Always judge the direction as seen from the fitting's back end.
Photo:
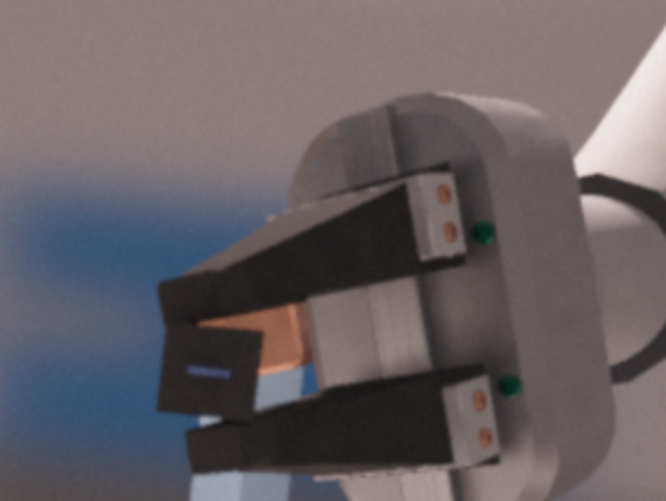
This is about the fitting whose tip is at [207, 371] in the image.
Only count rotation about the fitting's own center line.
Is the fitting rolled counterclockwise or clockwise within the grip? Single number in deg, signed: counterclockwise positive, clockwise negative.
17

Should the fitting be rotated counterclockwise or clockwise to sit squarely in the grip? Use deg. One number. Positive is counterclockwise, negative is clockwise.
-17
